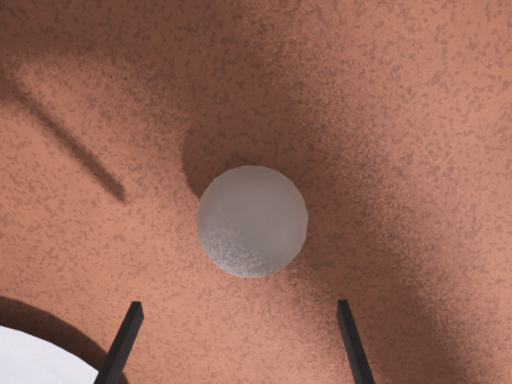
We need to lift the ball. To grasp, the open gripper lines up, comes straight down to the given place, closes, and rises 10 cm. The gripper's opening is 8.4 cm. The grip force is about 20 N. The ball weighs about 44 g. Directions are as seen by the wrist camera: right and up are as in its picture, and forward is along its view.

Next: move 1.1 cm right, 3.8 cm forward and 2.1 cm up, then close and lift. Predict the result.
A finger catches its edge, and pushes it aside.

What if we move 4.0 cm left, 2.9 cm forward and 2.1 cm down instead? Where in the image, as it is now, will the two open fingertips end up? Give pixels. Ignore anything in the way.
[84, 330] and [245, 328]

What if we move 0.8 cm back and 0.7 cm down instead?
[136, 333] and [341, 331]

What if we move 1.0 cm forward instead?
[150, 301] and [331, 300]

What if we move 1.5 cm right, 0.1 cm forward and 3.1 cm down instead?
[178, 378] and [371, 377]

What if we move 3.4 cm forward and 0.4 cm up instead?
[164, 280] and [322, 278]

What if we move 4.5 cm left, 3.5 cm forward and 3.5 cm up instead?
[80, 221] and [236, 219]

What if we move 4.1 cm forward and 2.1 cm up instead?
[167, 245] and [319, 244]
